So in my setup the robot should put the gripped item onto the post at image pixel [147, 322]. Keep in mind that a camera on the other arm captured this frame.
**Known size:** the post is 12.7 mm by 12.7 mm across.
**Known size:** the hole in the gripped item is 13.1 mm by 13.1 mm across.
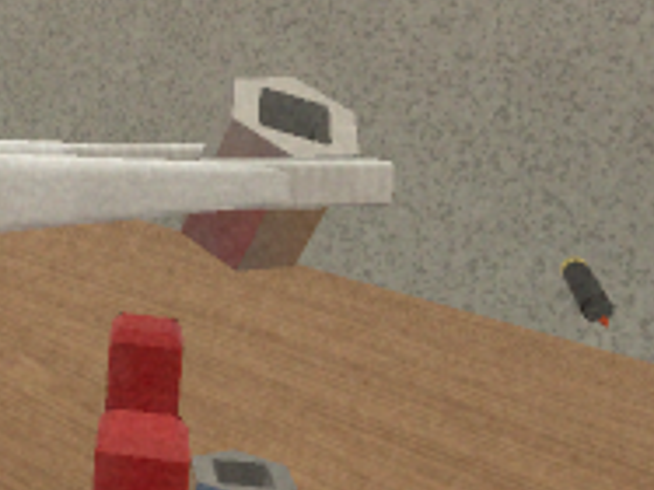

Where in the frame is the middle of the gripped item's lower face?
(237, 228)
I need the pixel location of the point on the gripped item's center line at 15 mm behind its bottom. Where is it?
(265, 172)
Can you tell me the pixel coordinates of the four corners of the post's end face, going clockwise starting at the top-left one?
(118, 311), (176, 316), (177, 335), (116, 329)
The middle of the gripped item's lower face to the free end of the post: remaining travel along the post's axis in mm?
12.2 mm
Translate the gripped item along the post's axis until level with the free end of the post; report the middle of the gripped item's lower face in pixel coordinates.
(232, 287)
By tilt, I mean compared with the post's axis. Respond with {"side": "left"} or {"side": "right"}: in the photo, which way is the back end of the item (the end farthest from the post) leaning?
{"side": "right"}
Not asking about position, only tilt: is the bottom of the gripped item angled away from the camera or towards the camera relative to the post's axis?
Away
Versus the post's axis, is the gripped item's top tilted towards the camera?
Yes
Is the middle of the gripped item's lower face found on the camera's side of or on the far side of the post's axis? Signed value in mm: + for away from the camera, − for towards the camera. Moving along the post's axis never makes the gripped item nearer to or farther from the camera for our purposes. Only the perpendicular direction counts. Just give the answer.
+28.9
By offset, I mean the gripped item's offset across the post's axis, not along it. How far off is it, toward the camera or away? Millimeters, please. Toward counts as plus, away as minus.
-28.9 mm
